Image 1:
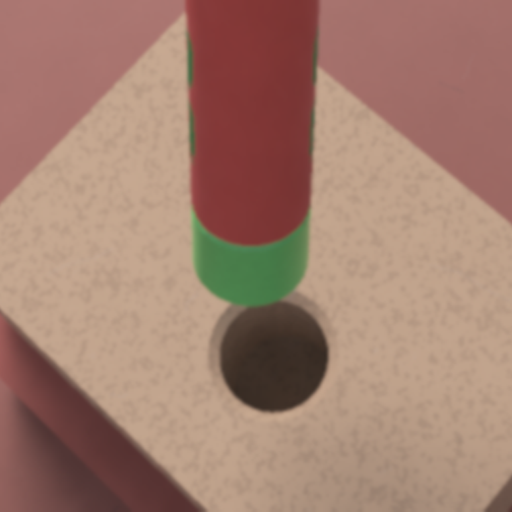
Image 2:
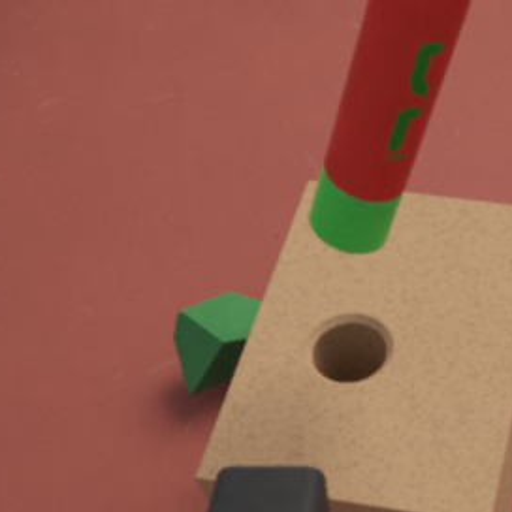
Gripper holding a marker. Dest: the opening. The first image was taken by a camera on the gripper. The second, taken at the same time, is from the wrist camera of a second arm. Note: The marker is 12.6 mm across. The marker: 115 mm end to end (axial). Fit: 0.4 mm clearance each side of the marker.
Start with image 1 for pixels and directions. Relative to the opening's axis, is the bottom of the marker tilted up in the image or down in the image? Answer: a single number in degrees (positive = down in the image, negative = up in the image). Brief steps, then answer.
Bottom at [250, 261]
30 mm back along its center line: [251, 78]
If it were straight, that would be at [219, 177]
The difference has a component of 104.0 px up in the image
At about 10.07 px/mm, that's 104.0 / 10.07 = 10.3 mm
Its top leans asin(10.3 / 30) = 20° that way, so its bottom points down in the image
So: 20

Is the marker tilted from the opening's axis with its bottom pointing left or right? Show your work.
Bottom at [250, 261]
30 mm back along its center line: [251, 78]
If it were straight, that would be at [219, 177]
The difference has a component of 29.9 px right
At about 10.43 px/mm, that's 29.9 / 10.43 = 2.9 mm
Its top leans asin(2.9 / 30) = 6° that way, so its bottom points left
So: Left

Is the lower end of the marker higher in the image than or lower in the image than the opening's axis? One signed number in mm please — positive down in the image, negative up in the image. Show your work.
Bottom at [250, 261], opening at [273, 353]
Gap along the axis ≈ 27.8 mm
Pushed straight in, it lands at [272, 321]
Its miss has a component of 31.9 px up in the image
Scale that way ≈ 8.42 px/mm
Offset = 31.9 / 8.42 = 3.8 mm
So: -3.8
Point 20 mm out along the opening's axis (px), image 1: [257, 314]
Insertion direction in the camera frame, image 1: [0.09, 0.48, 0.87]
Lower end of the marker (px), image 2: [347, 229]
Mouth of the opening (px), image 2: [348, 348]
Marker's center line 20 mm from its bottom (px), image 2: [379, 127]
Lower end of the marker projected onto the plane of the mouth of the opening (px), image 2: [367, 339]

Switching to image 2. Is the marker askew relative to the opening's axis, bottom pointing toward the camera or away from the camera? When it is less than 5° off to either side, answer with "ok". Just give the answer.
ok
